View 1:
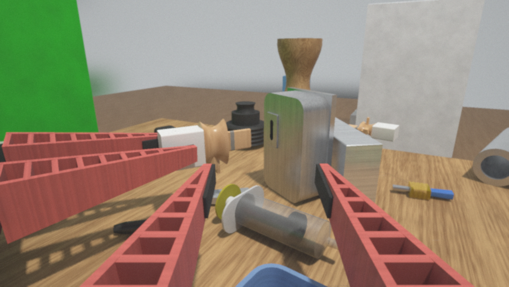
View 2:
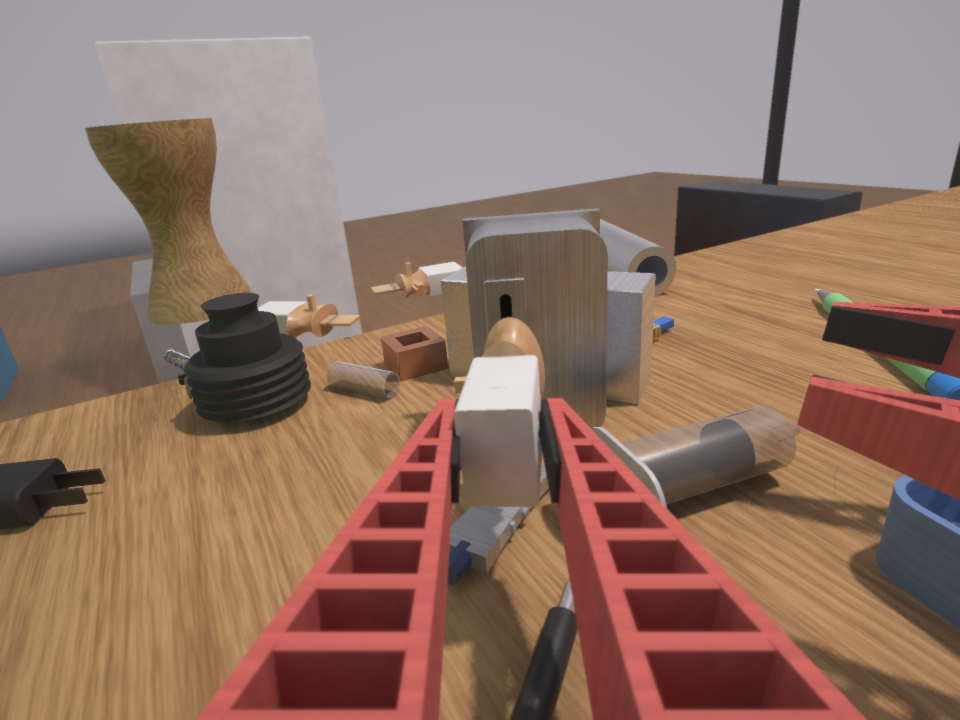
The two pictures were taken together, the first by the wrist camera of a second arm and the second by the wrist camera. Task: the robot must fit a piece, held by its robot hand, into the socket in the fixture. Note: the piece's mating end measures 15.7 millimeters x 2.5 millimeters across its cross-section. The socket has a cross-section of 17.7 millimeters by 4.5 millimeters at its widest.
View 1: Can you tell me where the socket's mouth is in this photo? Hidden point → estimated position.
(271, 130)
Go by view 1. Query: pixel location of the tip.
(250, 138)
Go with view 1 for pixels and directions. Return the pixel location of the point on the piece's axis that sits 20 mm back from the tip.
(226, 141)
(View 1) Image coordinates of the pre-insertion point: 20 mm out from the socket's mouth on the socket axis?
(251, 133)
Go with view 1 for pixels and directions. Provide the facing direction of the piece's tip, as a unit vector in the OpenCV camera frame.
[0.90, -0.14, 0.41]
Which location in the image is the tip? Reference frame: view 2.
(518, 344)
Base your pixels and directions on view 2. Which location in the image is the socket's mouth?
(506, 316)
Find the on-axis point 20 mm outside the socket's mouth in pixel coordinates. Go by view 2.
(507, 335)
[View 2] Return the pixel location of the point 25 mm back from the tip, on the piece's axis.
(512, 377)
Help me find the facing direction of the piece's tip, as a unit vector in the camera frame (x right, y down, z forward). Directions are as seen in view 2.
[0.13, -0.41, 0.90]
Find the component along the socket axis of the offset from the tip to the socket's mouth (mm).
23.0 mm
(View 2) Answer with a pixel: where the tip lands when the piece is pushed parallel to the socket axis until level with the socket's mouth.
(516, 321)
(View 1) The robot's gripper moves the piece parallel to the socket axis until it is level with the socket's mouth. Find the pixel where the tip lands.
(274, 133)
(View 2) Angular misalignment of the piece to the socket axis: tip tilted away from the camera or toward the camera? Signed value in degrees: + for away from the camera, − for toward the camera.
0
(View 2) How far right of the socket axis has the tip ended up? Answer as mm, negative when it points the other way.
3.6
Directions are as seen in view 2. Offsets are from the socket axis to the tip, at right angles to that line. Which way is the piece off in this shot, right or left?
It's off to the right.
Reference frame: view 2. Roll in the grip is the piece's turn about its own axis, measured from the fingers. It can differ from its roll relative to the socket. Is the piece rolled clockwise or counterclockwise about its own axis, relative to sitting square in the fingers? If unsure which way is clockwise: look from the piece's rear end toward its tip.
counterclockwise
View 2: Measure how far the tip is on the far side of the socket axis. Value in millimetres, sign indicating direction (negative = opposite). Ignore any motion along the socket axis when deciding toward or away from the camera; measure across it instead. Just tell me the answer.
2.4
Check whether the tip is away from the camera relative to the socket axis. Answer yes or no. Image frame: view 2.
yes
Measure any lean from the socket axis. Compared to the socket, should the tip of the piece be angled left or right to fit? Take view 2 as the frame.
Left.
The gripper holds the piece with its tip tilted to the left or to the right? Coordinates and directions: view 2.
The tip is tilted to the right.
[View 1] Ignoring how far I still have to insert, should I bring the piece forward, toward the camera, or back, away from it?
I should bring it back.
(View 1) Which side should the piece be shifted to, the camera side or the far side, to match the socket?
The far side, 2.7 mm.
